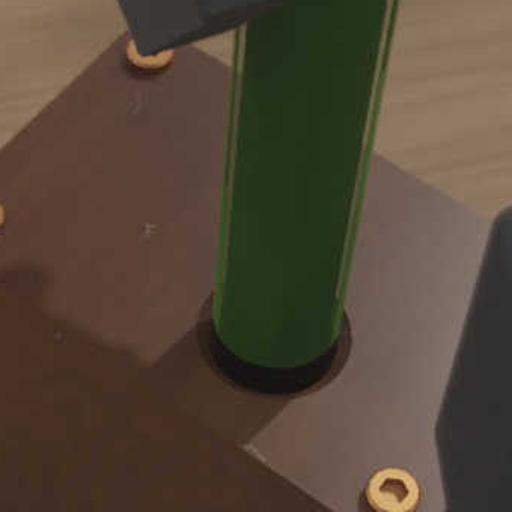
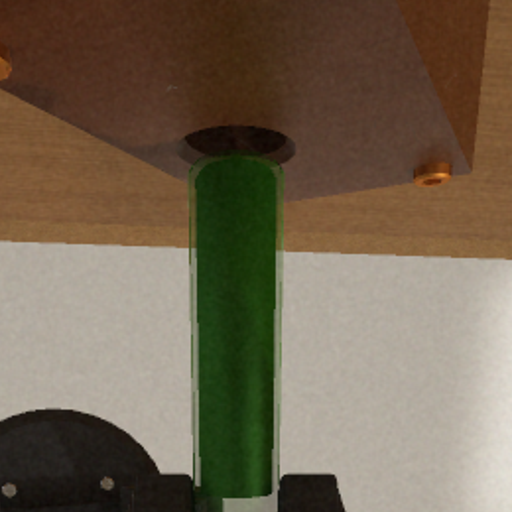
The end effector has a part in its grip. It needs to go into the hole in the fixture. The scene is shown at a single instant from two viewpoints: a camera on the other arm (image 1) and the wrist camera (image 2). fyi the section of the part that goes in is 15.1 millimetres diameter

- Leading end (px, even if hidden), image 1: (276, 320)
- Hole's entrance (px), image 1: (274, 332)
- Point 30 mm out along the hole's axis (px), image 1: (303, 179)
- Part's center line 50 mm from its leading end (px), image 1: (316, 6)
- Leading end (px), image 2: (236, 169)
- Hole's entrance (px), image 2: (236, 151)
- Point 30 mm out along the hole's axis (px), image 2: (236, 353)
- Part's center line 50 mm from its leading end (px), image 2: (236, 486)
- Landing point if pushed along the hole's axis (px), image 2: (236, 150)
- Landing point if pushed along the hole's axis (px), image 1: (273, 332)
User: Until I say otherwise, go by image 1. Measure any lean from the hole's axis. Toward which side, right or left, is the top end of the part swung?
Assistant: left
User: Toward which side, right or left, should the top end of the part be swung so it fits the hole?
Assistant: right
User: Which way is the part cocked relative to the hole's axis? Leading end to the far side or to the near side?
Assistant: Near side
